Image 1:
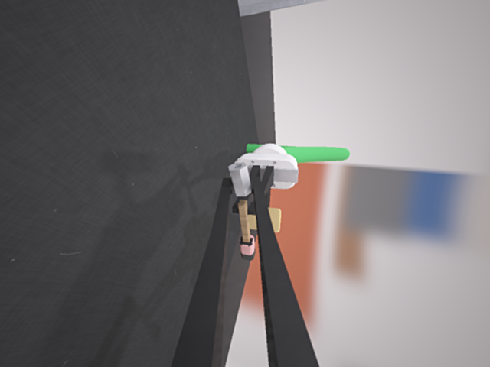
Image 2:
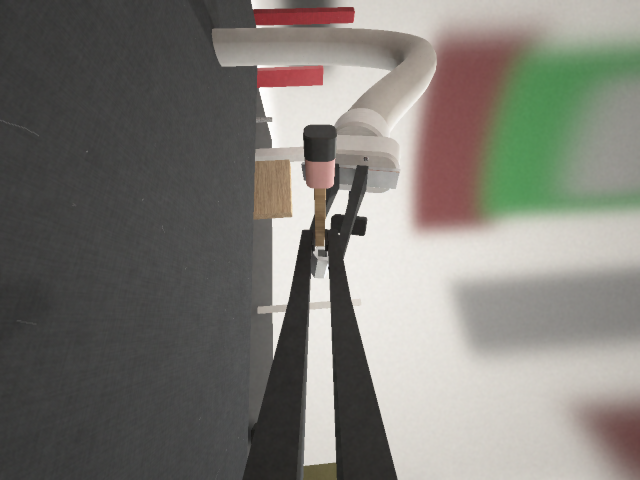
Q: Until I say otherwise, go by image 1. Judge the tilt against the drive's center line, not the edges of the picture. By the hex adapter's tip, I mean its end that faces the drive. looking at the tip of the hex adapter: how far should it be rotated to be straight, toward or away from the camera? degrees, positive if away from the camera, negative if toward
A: +3°
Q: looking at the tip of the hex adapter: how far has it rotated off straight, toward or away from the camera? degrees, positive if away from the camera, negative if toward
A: -3°
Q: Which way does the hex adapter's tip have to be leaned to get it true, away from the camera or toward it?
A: Away
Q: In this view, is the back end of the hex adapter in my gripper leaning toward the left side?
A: Yes
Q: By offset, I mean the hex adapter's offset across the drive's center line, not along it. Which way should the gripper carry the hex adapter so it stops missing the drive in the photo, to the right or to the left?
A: It should carry it to the left.
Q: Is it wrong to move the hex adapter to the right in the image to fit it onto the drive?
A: Yes
